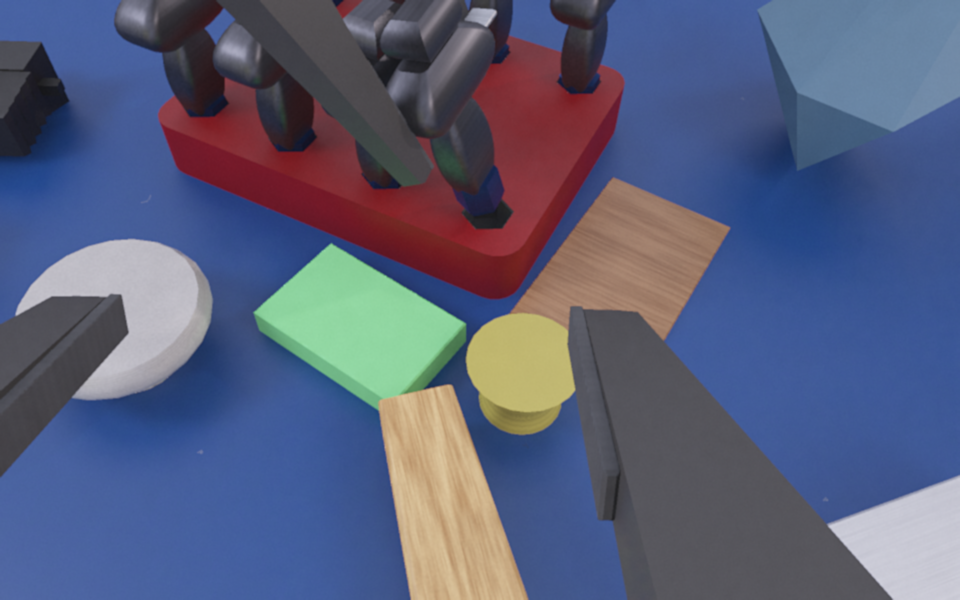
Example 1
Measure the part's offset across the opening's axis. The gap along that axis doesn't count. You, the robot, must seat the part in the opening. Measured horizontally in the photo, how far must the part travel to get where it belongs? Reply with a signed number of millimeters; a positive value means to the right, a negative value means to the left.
+1.8 mm

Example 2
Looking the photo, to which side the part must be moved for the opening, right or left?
Right

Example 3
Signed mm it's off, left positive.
1.8 mm

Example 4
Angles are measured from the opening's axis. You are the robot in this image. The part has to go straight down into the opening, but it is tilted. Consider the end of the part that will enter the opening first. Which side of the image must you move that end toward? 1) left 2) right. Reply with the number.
1

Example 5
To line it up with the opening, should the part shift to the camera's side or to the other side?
the camera's side

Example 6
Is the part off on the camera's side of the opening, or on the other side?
the other side
